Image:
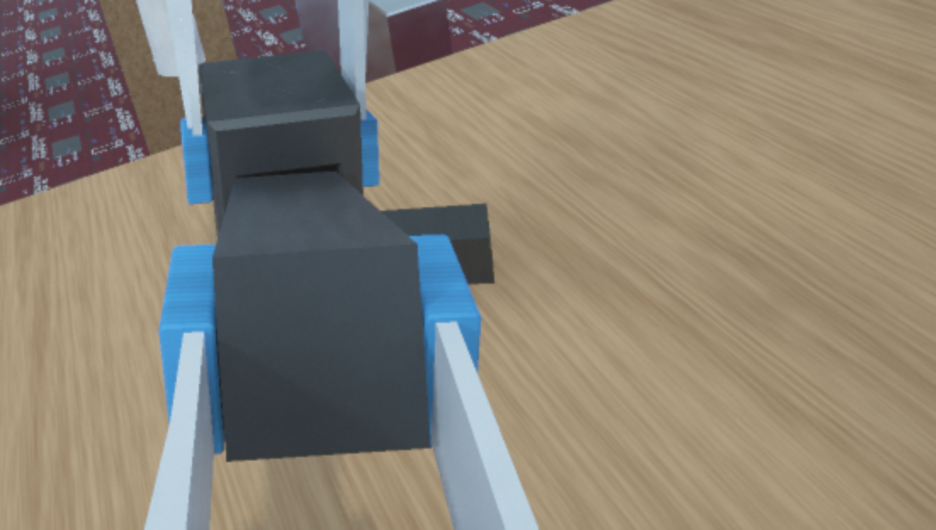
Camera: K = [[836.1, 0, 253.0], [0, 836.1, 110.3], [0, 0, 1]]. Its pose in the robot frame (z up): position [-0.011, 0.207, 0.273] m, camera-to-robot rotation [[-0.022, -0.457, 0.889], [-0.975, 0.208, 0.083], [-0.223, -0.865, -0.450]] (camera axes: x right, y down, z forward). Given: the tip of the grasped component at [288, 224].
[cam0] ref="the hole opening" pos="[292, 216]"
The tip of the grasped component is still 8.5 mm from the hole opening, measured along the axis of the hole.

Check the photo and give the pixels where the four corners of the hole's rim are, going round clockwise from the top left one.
[239, 178], [339, 165], [343, 252], [247, 265]
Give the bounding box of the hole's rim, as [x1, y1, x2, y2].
[239, 165, 343, 265]
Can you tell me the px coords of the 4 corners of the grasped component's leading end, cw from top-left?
[235, 178], [335, 171], [342, 271], [242, 278]
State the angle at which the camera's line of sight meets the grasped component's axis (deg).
9
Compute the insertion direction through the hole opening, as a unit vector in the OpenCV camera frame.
[-0.11, -0.37, 0.92]
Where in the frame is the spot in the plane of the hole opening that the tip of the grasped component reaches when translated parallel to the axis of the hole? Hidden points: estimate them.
[284, 211]
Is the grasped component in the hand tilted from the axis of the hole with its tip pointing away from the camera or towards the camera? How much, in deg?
22° away
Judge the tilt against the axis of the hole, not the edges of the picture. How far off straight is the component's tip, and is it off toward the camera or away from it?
22°, away from the camera
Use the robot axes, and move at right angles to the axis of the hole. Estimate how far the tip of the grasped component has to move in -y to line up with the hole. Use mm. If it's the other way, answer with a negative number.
2.0
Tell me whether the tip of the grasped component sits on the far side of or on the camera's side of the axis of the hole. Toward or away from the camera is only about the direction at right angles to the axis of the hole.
Camera's side
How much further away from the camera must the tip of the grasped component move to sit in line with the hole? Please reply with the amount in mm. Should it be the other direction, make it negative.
2.6
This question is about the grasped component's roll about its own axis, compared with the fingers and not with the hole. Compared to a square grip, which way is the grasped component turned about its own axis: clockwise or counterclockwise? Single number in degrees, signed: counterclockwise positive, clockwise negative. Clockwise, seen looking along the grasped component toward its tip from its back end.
1
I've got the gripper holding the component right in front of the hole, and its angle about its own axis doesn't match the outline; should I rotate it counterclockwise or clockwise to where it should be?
Rotate it 2° counterclockwise.
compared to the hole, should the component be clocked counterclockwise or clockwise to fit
counterclockwise
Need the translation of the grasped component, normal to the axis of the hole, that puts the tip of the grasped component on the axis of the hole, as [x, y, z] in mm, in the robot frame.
[0.0, -2.0, -2.5]
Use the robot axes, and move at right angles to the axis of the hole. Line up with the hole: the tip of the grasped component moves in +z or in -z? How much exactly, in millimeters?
2.5 mm -z
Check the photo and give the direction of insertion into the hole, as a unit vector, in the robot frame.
[0.99, 0.11, -0.07]
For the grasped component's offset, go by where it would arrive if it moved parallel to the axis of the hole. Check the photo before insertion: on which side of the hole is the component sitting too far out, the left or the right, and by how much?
The left, 1.9 mm
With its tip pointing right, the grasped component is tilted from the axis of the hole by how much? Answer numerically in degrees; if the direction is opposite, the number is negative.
0
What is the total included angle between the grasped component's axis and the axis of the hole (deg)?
22
